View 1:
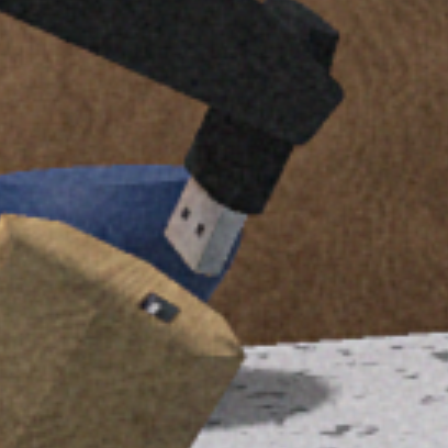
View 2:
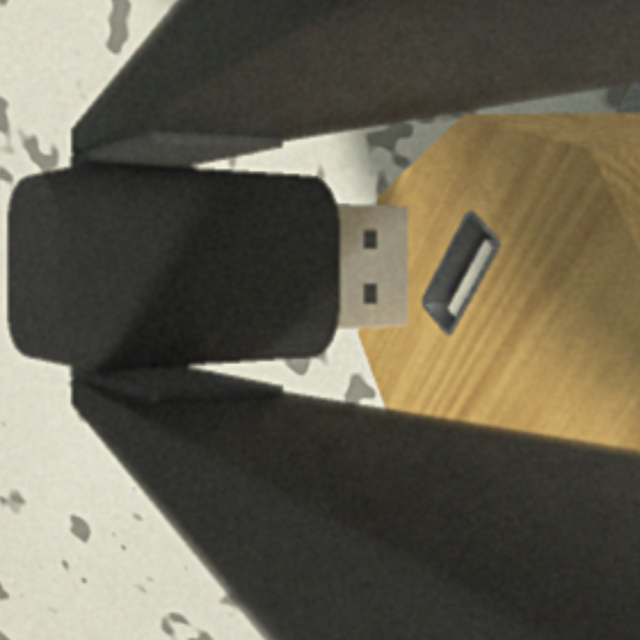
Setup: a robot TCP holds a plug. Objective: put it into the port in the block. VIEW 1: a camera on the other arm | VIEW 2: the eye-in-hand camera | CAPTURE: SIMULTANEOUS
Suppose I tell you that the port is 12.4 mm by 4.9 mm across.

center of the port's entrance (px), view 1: [159, 307]
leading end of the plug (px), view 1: [190, 255]
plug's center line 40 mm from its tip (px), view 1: [297, 28]
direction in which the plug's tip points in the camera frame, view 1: [-0.45, 0.86, 0.23]
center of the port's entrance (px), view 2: [459, 274]
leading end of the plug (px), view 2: [391, 266]
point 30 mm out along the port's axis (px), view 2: [217, 296]
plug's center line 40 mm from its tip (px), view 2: [58, 266]
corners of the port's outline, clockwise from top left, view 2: [470, 214], [497, 243], [448, 332], [424, 302]
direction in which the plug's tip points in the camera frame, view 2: [0.80, 0.00, 0.60]
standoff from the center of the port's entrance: 10 mm
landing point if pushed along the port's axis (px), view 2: [467, 260]
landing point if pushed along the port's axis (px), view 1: [157, 310]

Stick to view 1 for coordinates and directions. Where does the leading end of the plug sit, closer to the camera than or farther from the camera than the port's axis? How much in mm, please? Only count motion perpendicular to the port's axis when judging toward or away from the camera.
closer, 2 mm

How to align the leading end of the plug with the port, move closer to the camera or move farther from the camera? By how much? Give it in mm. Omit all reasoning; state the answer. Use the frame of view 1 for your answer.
farther, 2 mm

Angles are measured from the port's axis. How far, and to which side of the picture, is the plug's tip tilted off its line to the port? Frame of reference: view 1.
5° to the right

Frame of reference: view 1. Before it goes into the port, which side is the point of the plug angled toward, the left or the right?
It's angled toward the right.

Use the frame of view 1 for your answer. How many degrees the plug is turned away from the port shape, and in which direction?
40° counterclockwise

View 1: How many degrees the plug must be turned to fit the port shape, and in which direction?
40° clockwise

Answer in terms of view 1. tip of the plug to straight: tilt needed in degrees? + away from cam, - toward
-9°

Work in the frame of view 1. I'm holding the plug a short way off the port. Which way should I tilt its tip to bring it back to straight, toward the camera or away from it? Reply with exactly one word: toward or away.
toward

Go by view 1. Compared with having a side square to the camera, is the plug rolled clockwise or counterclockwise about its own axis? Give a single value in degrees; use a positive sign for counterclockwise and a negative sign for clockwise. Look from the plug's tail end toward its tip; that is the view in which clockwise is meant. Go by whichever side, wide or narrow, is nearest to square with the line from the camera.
35
